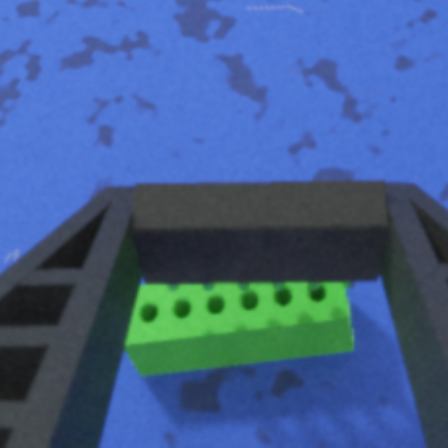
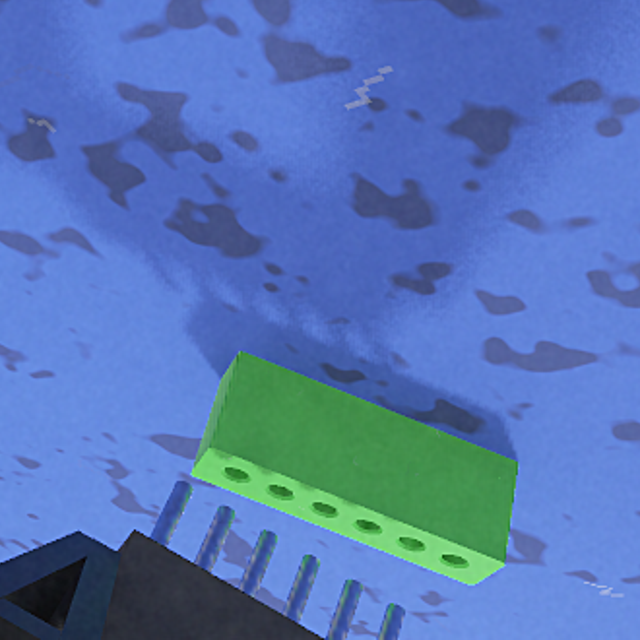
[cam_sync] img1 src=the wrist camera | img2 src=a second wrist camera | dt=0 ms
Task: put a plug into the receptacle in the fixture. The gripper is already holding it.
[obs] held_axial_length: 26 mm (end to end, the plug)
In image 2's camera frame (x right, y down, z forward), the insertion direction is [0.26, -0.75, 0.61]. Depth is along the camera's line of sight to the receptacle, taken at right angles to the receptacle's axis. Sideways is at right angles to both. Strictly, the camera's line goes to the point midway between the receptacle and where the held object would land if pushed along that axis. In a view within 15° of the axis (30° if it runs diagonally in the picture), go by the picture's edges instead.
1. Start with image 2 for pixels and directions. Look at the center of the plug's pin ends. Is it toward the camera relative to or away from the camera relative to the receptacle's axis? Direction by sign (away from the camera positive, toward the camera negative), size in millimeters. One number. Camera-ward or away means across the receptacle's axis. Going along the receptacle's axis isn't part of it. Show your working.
Image 2: leading end at [290, 548], receptacle at [345, 518]
Image 1: leading end at [261, 283], receptacle at [232, 302]
Let g be the gap along the axis, d the offset away from image 2's camera, and s the offset to the right in image 2
s ≈ -4.8 mm
In image 2 it looks 4.3 mm out along the axis: 0.91 g + 0.4 d + 0.01 s = 4.3
In image 1 it looks 0.6 mm out along the axis: 0.43 g + 0.9 d + 0.07 s = 0.6
Solving: g = 5.5 mm, d = -1.6 mm
So: -1.6
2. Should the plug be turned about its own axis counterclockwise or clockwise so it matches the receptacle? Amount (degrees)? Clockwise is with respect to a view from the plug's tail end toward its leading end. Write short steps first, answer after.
Across its leading end, its midline runs from [178, 483] to [402, 612]
Matched to the receptacle, that would run from [177, 485] to [404, 610]
So it's rolled about 3° clockwise
So: 3° counterclockwise
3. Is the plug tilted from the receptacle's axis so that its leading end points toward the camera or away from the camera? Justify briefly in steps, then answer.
If it were straight, the plug would be seen about 68° from end-on
It's seen about 61° from end-on
Its tail end leans 68 - 61 = 7° toward the camera, so its leading end points away from the camera
So: Away
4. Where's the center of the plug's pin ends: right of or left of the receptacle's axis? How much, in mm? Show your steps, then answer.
Leading end at [290, 548], receptacle at [345, 518]
Gap along the axis ≈ 5.4 mm
Pushed straight in, it lands at [302, 500]
Its miss has a component of 46.0 px left
Scale that way ≈ 9.48 px/mm
Offset = 46.0 / 9.48 = 4.9 mm
So: 4.9 mm left
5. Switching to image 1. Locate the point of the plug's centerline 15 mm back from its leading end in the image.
[260, 241]
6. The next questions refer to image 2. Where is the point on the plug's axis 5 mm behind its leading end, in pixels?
[274, 590]
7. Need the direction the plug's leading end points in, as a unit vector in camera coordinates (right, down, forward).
[0.36, -0.63, 0.69]
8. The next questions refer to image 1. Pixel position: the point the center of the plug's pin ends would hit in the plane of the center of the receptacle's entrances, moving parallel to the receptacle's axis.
[266, 299]
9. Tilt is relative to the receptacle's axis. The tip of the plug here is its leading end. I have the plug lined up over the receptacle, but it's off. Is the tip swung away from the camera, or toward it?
Away from the camera.
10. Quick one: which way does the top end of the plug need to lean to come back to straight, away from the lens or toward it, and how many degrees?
Away from the lens, 7°
